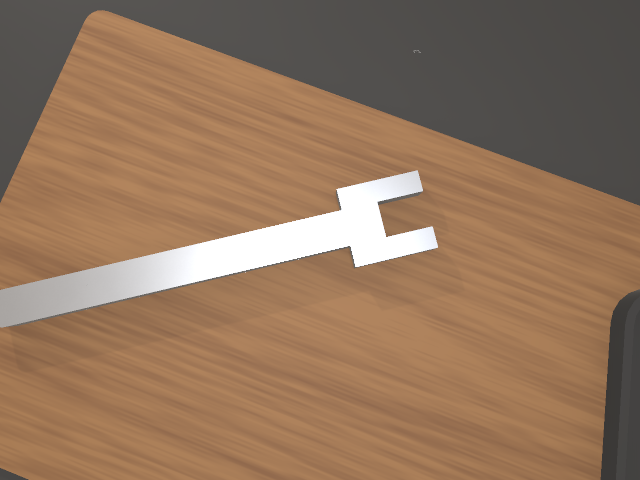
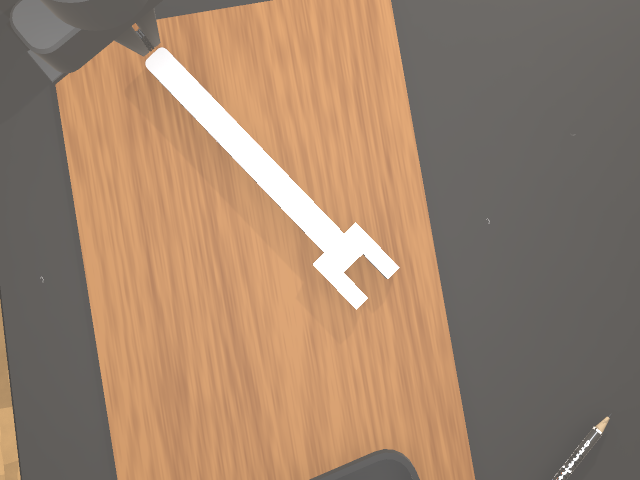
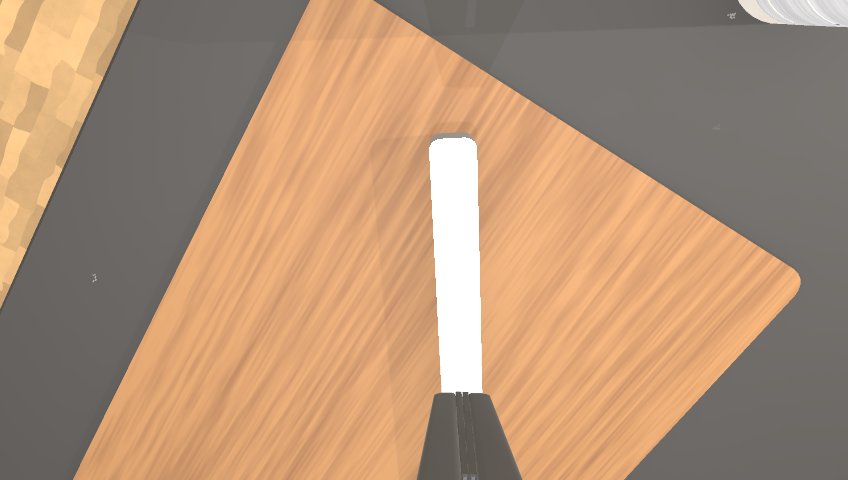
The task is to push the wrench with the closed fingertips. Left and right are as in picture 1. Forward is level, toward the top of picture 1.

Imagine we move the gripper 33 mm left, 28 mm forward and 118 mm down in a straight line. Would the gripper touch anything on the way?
No
